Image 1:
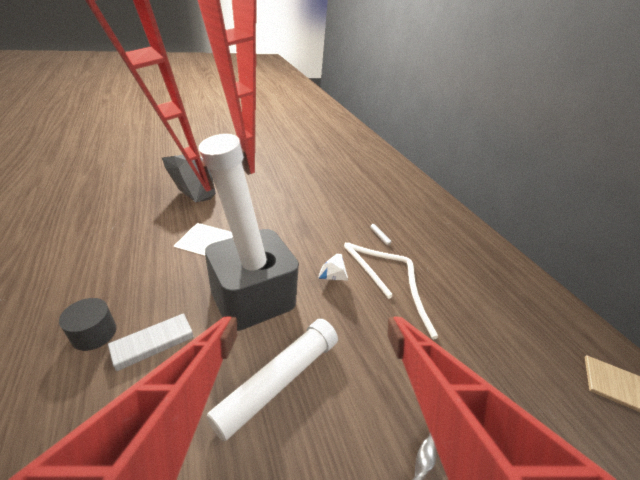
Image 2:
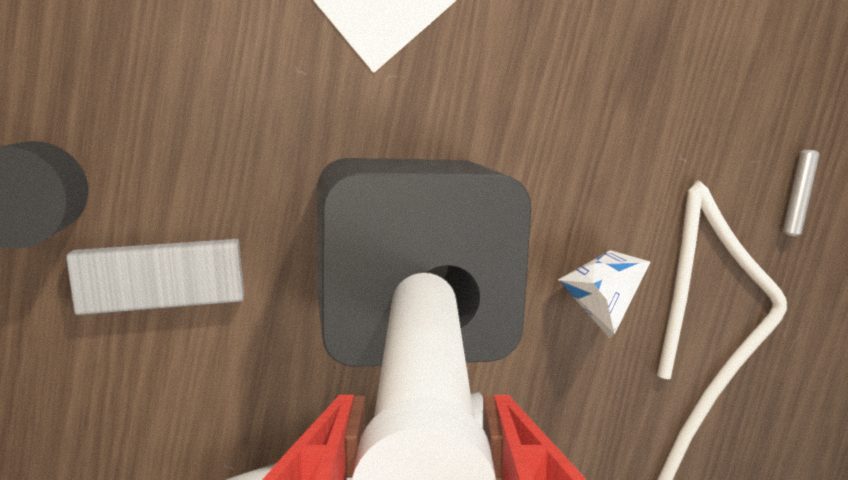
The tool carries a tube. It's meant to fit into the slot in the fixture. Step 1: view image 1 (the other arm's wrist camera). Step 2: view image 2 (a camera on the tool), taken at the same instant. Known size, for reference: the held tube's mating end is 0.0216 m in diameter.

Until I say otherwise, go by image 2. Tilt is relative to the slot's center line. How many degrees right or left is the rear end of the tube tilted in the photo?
10° left.
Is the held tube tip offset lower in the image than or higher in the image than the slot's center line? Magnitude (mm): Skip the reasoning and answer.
0.4 mm lower
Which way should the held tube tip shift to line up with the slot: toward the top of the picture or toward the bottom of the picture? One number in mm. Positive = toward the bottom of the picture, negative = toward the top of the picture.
-0.4
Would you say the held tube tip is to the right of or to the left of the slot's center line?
left
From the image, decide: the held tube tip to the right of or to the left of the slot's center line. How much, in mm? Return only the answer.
8.1 mm left
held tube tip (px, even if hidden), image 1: (254, 261)
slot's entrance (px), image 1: (262, 260)
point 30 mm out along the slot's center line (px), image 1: (261, 233)
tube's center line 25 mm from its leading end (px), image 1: (248, 241)
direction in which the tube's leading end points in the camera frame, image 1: [0.08, 0.72, 0.69]
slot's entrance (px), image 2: (446, 299)
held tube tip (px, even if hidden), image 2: (424, 303)
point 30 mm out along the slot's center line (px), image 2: (467, 328)
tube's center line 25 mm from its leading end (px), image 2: (424, 327)
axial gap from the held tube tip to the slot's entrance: 1.9 mm
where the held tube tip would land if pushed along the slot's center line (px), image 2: (422, 301)
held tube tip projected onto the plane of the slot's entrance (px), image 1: (254, 263)
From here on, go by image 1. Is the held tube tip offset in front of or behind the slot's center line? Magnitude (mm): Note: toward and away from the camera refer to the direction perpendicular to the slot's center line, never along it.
3.6 mm in front
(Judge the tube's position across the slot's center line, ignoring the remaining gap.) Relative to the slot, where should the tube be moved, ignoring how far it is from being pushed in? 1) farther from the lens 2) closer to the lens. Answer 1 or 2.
1
